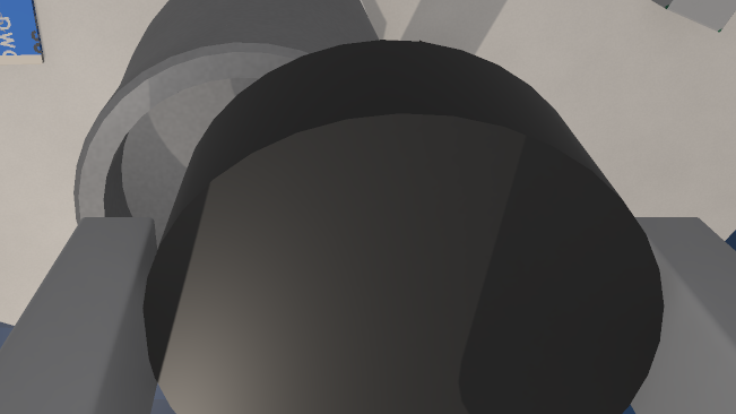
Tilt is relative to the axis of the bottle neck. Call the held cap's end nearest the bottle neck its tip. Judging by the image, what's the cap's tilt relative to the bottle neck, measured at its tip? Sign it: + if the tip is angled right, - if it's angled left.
3°
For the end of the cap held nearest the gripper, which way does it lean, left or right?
left
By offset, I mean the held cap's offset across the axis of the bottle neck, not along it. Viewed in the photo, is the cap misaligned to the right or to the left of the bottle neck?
Right
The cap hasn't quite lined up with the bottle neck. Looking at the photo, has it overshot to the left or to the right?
It has overshot to the right.
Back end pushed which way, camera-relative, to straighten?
Toward the camera.
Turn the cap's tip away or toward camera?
away
